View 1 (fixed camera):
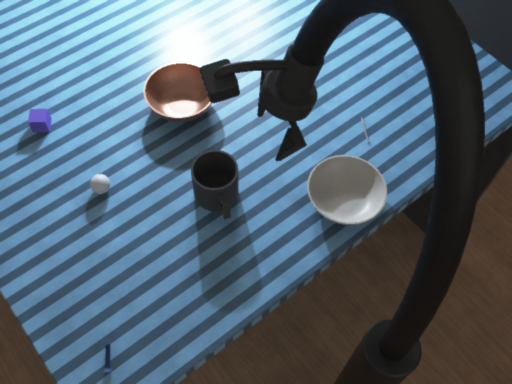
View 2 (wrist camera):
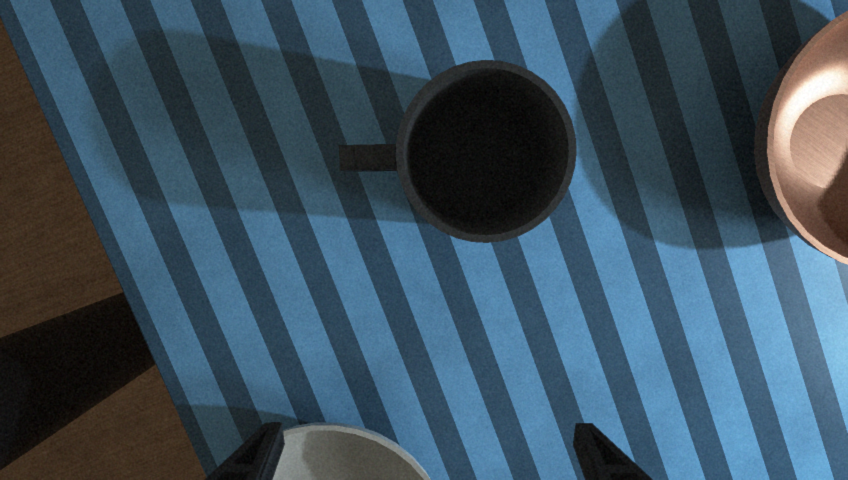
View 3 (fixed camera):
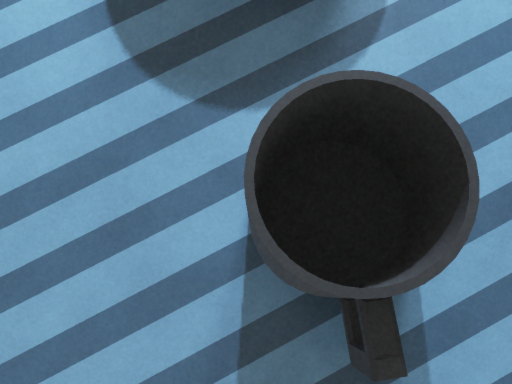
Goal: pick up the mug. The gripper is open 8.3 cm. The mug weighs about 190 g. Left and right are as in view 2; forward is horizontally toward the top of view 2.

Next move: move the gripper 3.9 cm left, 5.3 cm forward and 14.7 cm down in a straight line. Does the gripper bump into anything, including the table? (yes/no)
yes
